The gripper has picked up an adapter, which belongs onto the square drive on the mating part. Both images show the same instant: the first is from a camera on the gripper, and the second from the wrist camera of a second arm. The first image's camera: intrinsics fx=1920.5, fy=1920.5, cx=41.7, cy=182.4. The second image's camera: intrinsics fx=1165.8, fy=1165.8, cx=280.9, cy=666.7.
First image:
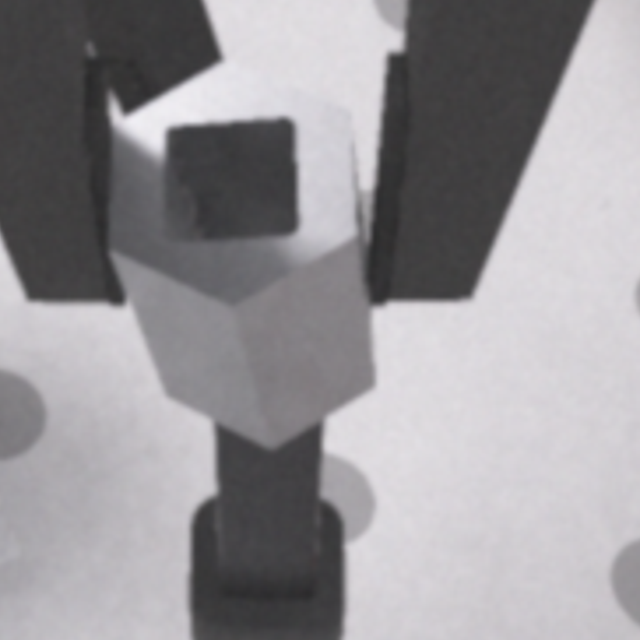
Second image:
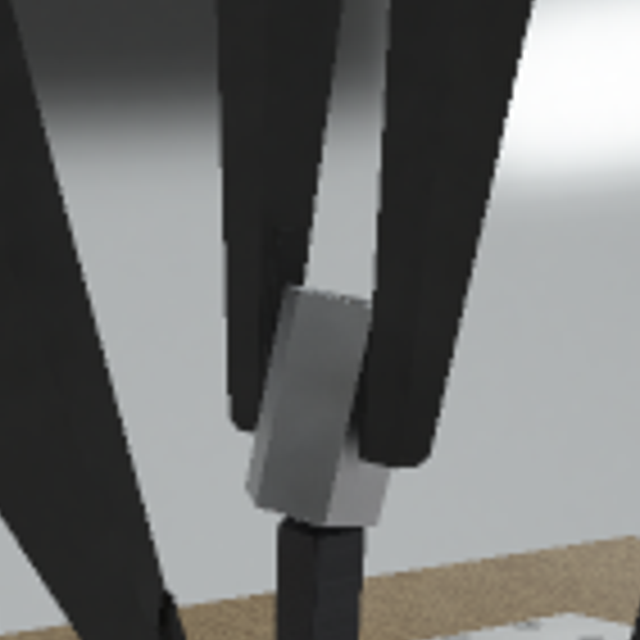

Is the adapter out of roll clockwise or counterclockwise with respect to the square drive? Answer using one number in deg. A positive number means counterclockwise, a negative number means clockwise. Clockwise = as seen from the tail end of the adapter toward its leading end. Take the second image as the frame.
+1
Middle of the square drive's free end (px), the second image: (322, 517)
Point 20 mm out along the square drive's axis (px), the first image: (270, 242)
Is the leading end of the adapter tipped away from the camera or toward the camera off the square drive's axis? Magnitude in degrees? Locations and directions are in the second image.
Toward, 1°
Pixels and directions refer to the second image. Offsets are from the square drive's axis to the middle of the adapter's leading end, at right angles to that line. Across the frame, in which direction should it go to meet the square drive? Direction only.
right
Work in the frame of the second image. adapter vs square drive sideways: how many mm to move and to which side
1.9 mm, right
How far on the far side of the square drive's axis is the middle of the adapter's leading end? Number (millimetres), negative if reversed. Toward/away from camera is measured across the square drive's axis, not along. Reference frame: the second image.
-1.7
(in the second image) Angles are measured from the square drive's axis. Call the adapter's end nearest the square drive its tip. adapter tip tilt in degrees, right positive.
-10
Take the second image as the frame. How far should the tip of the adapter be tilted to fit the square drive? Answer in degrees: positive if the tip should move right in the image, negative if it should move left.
+10°
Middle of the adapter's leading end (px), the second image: (309, 508)
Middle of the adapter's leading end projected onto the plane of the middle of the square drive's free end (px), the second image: (309, 520)
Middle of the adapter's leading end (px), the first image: (269, 338)
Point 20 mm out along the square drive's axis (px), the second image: (329, 377)
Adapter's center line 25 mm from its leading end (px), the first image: (236, 205)
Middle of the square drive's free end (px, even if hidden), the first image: (269, 373)
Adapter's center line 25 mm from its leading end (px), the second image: (348, 331)
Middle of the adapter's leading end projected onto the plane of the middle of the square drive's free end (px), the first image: (269, 348)
